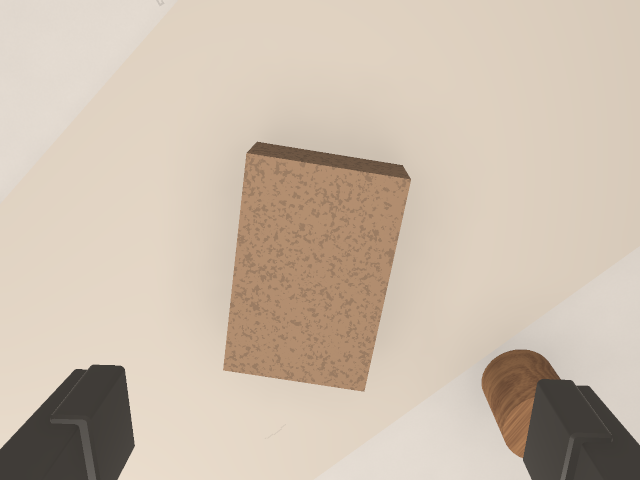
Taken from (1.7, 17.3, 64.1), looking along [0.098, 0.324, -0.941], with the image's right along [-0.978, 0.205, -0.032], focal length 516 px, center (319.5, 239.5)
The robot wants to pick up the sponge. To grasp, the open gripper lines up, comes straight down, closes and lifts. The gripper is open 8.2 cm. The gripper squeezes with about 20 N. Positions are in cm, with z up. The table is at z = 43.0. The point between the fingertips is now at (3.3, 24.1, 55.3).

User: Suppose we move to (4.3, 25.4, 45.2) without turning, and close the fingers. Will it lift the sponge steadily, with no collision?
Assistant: Yes.
